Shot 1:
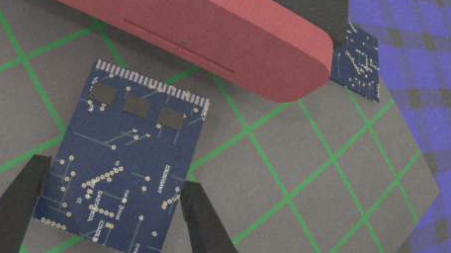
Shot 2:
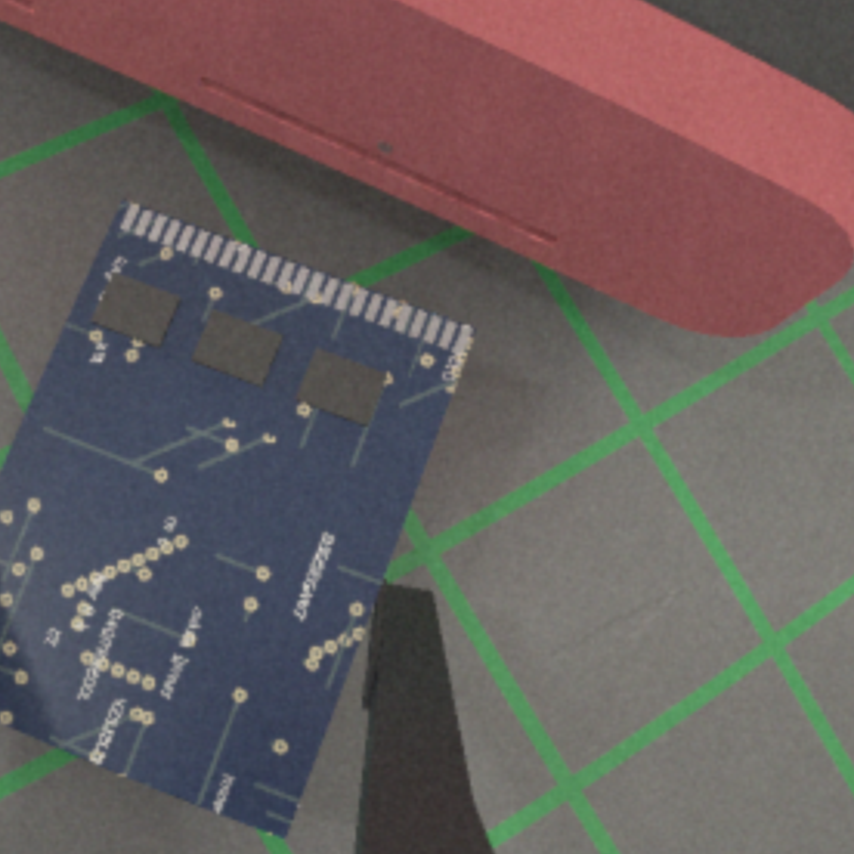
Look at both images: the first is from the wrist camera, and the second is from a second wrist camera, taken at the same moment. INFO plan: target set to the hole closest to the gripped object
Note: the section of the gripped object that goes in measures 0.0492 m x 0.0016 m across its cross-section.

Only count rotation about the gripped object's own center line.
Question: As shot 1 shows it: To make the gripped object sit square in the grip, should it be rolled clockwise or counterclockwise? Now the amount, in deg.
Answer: Clockwise, 1 degree

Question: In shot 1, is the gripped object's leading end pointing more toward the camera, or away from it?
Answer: Away

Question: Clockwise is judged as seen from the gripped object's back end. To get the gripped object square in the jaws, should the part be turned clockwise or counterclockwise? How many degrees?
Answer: Clockwise, 1 degree
